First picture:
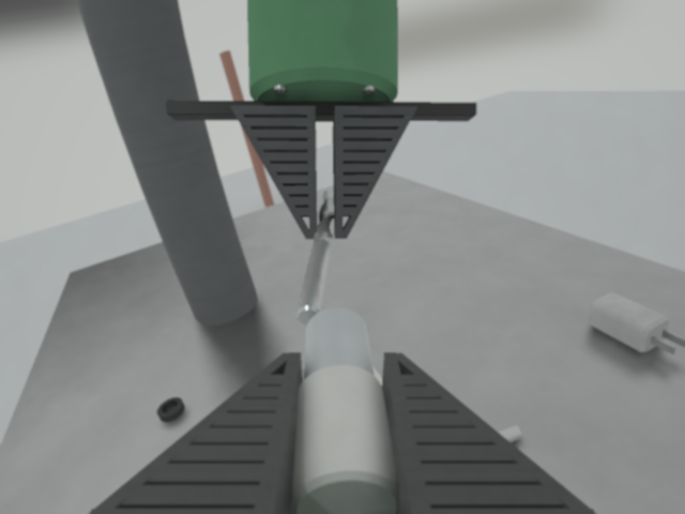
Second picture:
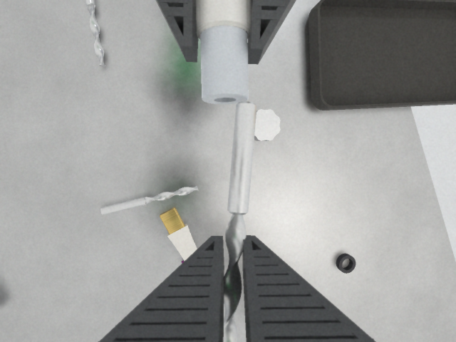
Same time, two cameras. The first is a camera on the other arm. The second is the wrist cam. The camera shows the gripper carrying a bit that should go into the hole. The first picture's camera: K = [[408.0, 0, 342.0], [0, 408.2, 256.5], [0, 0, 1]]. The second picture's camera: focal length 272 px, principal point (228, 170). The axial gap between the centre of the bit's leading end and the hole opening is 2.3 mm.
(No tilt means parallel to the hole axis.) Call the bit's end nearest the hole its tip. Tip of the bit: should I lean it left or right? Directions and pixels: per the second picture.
Left.
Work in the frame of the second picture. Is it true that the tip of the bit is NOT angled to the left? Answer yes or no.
yes
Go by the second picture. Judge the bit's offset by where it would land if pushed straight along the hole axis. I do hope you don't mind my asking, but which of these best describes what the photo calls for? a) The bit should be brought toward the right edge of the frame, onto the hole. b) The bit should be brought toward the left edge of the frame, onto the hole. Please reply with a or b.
b
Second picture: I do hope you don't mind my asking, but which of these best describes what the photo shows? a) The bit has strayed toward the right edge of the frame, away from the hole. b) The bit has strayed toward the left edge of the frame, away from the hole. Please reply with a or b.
a
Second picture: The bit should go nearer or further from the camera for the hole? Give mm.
Further, 4 mm.
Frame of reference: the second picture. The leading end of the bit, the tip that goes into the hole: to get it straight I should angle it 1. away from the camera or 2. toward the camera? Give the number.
2
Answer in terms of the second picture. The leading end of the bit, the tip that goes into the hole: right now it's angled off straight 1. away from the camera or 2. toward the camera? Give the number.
1
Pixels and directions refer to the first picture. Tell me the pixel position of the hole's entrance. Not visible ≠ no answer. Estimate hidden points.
(336, 331)
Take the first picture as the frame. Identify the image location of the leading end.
(308, 318)
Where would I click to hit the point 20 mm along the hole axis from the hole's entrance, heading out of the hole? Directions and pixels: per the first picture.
(334, 295)
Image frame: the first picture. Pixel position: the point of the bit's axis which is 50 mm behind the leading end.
(323, 240)
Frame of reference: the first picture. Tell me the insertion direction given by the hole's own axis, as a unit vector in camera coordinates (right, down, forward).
[0.05, 0.48, -0.87]
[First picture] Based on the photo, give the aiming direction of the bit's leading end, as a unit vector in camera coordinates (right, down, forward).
[-0.05, 0.53, -0.85]
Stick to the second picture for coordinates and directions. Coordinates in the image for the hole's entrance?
(225, 100)
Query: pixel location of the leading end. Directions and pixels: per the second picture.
(246, 103)
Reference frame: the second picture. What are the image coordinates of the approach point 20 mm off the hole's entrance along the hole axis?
(226, 148)
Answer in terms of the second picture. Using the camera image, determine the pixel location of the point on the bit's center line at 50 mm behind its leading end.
(236, 228)
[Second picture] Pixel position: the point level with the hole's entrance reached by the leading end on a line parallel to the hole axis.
(246, 97)
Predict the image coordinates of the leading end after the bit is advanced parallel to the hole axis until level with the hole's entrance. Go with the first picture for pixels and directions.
(308, 322)
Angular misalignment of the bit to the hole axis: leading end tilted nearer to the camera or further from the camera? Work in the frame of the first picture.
further
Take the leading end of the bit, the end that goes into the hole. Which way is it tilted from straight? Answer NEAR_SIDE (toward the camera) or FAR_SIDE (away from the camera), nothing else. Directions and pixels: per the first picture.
FAR_SIDE
